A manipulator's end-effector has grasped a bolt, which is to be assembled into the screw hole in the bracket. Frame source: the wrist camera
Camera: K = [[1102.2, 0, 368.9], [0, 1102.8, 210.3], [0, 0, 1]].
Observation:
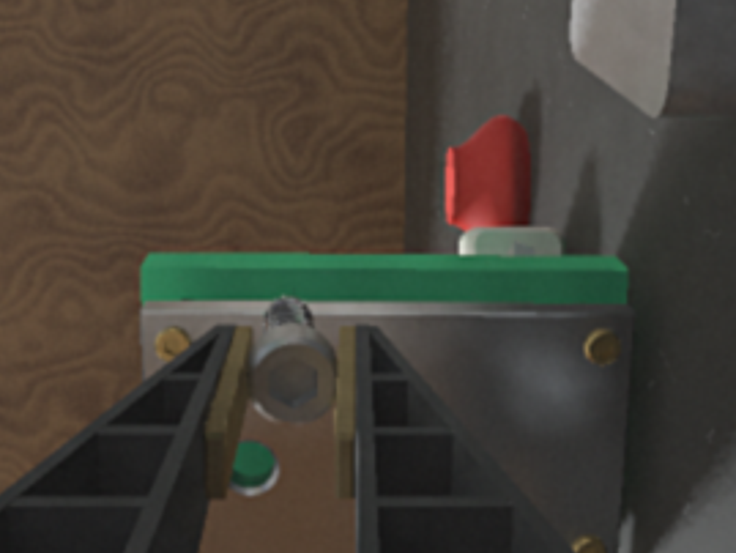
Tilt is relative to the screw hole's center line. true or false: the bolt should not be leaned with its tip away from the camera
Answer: true

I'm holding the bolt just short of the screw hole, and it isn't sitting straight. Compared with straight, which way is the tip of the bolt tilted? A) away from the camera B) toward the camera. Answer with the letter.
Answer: A

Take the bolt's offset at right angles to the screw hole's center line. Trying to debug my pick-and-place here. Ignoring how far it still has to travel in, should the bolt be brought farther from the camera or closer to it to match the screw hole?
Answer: Farther

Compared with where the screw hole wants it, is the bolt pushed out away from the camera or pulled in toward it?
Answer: Pulled in

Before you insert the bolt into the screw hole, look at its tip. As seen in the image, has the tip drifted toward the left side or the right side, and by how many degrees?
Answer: The left side, 3.6 degrees

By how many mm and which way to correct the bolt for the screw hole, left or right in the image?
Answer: 2 mm left
